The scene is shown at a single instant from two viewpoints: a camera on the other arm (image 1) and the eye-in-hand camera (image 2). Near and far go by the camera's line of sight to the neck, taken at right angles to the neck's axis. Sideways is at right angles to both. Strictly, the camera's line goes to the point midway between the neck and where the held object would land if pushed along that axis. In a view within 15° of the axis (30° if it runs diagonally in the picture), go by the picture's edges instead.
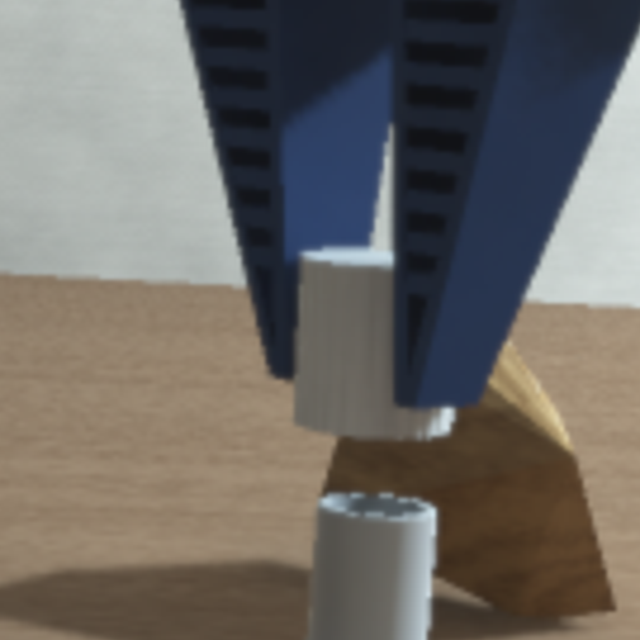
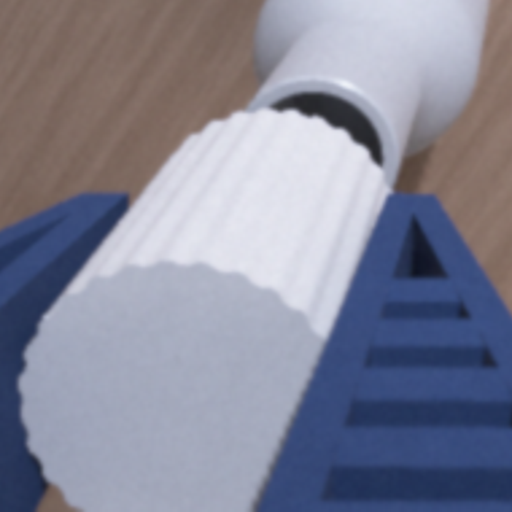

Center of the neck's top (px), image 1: [376, 505]
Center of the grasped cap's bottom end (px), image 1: [371, 425]
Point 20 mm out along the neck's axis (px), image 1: [387, 356]
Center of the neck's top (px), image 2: [315, 156]
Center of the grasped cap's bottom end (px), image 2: [276, 224]
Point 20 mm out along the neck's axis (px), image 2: [256, 274]
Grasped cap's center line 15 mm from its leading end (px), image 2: [219, 337]
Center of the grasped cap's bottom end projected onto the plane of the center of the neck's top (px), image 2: [305, 166]
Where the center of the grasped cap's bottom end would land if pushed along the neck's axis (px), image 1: [365, 504]
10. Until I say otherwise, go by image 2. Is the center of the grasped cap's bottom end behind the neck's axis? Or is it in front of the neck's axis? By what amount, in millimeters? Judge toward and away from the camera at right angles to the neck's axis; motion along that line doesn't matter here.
1.4 mm behind
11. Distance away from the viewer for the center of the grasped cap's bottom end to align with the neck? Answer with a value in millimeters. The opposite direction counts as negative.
-1.4
